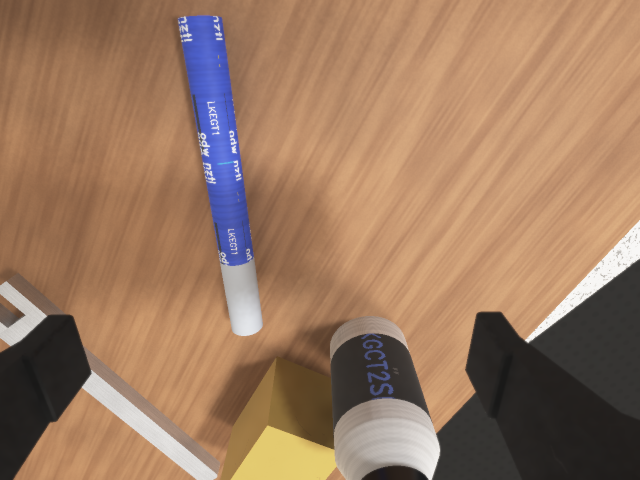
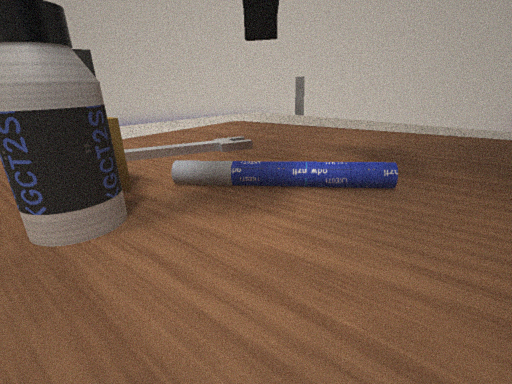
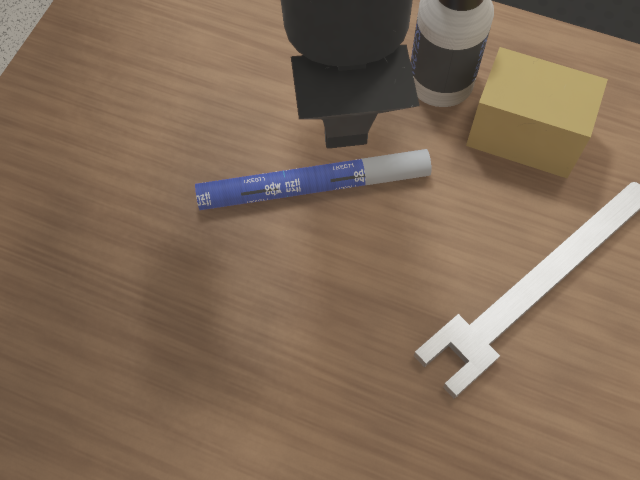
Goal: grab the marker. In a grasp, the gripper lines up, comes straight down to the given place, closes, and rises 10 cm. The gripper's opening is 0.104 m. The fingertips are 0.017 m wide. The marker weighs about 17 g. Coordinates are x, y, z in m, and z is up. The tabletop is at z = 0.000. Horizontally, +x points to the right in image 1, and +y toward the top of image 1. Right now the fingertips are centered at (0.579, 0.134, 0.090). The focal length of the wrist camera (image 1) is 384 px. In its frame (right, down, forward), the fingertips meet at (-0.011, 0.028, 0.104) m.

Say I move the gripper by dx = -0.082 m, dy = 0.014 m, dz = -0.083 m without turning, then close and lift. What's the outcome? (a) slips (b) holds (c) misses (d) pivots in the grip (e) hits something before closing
e

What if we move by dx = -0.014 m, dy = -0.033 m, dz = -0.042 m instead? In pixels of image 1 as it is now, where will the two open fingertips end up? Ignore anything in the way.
(126, 340) and (383, 338)

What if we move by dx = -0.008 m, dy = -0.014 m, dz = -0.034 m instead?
(121, 313) and (406, 311)

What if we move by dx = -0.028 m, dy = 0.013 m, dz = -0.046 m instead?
(66, 233) and (353, 232)

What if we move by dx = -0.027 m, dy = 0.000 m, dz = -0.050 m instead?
(84, 260) and (353, 258)
